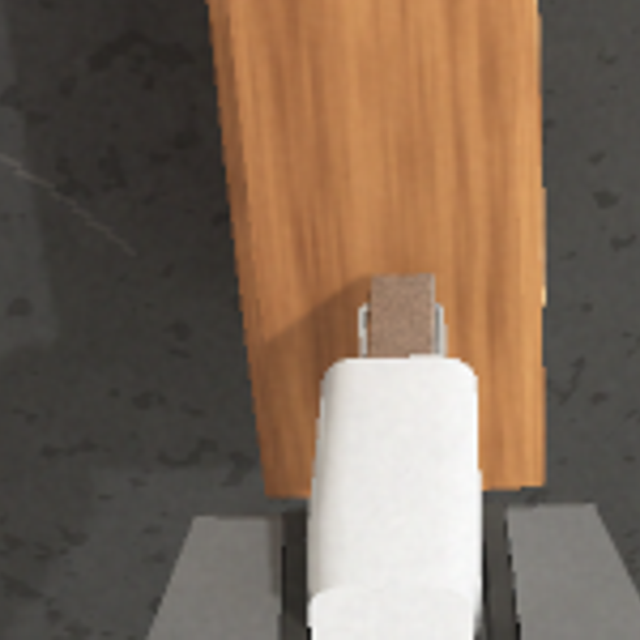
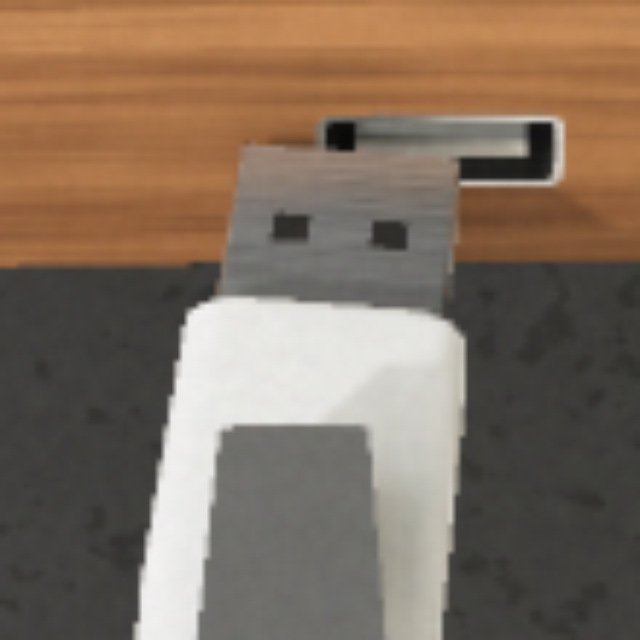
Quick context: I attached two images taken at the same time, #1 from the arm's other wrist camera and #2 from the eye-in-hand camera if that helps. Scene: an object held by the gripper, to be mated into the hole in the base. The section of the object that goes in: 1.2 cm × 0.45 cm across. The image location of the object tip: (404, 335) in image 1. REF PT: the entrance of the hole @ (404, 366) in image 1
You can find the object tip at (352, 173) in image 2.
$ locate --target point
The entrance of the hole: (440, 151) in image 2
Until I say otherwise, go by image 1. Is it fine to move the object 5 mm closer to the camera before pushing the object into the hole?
No. That move goes the wrong way. Swing the object's rear end 2 deg right and 5 deg farther from the camera, pivoting on its tip. Shift the object 5 mm farther from the camera. Then push it straight in.
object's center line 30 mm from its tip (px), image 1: (394, 605)
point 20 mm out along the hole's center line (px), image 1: (410, 549)
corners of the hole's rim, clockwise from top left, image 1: (364, 308), (436, 305), (443, 420), (373, 423)
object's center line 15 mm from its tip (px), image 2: (321, 400)
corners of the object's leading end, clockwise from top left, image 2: (242, 140), (461, 156), (459, 205), (246, 189)
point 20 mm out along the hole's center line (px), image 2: (440, 450)
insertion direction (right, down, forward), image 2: [0.02, -0.87, 0.49]
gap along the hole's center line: 2 mm
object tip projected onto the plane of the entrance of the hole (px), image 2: (352, 149)
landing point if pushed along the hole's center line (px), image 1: (404, 320)

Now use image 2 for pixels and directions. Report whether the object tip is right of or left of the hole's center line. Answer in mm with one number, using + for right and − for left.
-5

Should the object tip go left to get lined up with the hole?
no
